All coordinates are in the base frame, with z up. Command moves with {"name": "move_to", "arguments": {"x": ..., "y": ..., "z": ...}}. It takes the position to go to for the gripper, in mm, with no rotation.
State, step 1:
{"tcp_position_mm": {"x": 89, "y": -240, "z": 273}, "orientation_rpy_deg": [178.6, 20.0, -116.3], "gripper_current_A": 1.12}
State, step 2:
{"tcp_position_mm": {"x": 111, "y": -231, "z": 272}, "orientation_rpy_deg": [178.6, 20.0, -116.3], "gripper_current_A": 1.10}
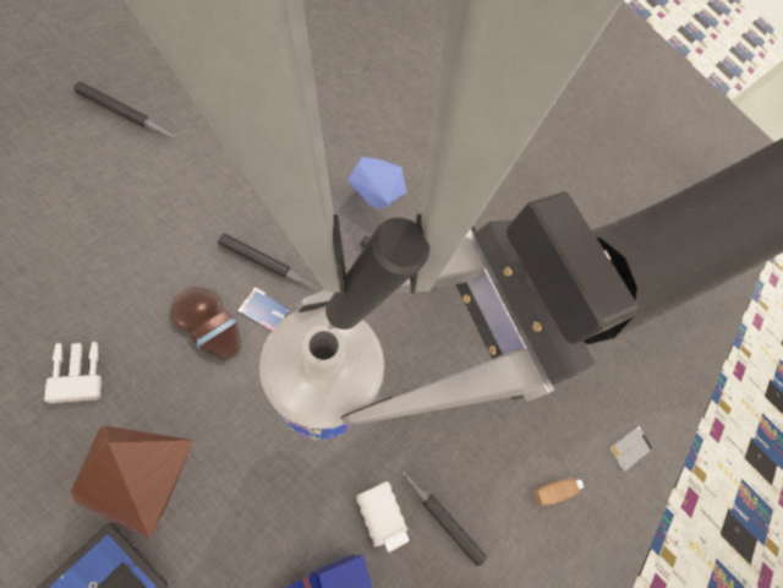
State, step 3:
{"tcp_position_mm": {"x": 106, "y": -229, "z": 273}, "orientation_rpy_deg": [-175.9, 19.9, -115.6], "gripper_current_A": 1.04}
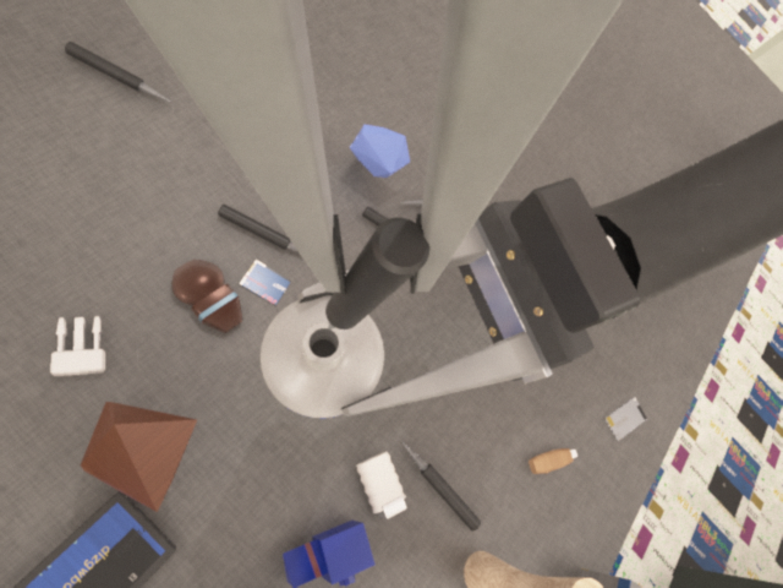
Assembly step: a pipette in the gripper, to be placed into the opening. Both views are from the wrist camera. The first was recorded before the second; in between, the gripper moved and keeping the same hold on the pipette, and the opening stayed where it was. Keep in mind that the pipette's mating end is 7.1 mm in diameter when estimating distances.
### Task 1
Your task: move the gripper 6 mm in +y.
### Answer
{"name": "move_to", "arguments": {"x": 106, "y": -223, "z": 273}}
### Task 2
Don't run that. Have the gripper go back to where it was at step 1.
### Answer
{"name": "move_to", "arguments": {"x": 89, "y": -240, "z": 273}}
